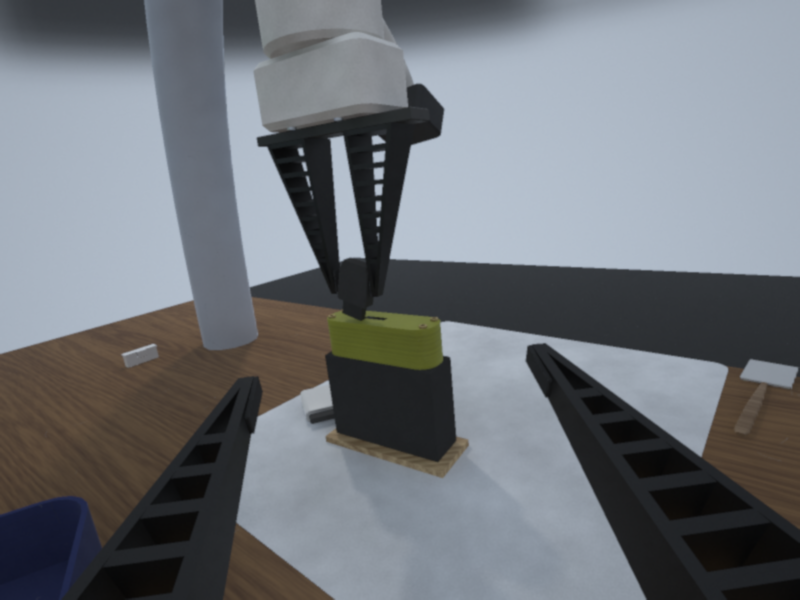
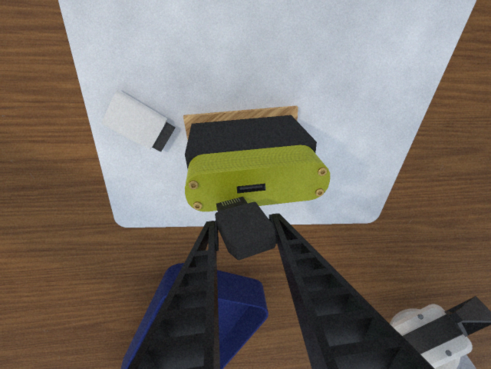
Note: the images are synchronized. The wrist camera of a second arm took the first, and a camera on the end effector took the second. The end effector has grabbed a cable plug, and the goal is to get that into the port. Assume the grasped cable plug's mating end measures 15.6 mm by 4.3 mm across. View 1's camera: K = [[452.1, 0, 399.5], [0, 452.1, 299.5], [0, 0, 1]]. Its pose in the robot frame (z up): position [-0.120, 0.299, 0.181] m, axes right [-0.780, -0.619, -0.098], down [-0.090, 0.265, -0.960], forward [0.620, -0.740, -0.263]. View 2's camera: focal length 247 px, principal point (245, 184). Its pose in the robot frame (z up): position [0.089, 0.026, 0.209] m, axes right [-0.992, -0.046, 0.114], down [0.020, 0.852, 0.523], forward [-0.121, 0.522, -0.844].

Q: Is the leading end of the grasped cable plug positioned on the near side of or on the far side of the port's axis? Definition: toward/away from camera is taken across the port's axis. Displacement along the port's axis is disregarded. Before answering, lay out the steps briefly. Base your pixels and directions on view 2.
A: View 2: tip at (229, 202), port at (251, 188)
View 1: tip at (353, 316), port at (375, 318)
Let g be the gap along the axis, d the offset away from view 2's camera, and s the offset to the right in view 2
s ≈ -13.0 mm
In view 2 it looks 4.8 mm out along the axis: 0.55 g + 0.83 d + 0.07 s = 4.8
In view 1 it looks 2.8 mm out along the axis: 0.96 g - 0.25 d - 0.16 s = 2.8
Solving: g = 2.2 mm, d = 5.4 mm
Final answer: far side
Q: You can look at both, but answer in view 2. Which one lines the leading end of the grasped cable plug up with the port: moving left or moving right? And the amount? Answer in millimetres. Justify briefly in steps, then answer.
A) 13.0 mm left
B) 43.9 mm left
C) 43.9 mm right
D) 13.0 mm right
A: Tip at (229, 202), port at (251, 188)
Gap along the axis ≈ 2.2 mm
Pushed straight in, it lands at (229, 200)
Its miss has a component of 23.4 px left
Scale that way ≈ 1.8 px/mm
Offset = 23.4 / 1.8 = 13.0 mm
Final answer: D
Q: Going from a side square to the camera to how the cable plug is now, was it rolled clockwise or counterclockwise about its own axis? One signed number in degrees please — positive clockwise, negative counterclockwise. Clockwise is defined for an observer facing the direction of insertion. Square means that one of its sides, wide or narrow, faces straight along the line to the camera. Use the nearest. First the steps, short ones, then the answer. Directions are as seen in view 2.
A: Across its tip, its midline runs from (216, 206) to (243, 199)
Square to the camera, that would run from (217, 210) to (242, 195)
So it's rolled about 20° clockwise
Final answer: 20
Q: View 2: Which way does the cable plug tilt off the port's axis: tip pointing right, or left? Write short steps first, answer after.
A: Tip at (229, 202)
30 mm back along its center line: (250, 238)
If it were straight, that would be at (233, 241)
The difference has a component of 17.2 px right
At about 2.21 px/mm, that's 17.2 / 2.21 = 7.8 mm
Its rear end leans asin(7.8 / 30) = 15° that way, so its tip points left
Final answer: left
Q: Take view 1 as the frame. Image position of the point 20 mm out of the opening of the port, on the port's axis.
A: (372, 287)
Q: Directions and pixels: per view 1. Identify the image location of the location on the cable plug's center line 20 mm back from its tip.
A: (356, 287)
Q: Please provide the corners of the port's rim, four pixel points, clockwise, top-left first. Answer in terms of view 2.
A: (236, 186), (265, 183), (265, 190), (237, 193)
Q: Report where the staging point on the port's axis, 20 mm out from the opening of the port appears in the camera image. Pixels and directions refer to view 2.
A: (256, 210)
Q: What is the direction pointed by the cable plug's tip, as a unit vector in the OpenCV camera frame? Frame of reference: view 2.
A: [-0.37, -0.47, 0.80]
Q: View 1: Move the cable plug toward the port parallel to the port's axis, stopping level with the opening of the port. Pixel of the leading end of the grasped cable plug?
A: (354, 319)
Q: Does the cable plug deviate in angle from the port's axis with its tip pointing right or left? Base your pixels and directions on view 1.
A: left
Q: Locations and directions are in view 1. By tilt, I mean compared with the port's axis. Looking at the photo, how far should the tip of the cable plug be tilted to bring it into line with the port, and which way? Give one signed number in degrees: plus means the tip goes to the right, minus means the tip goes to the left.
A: 12°
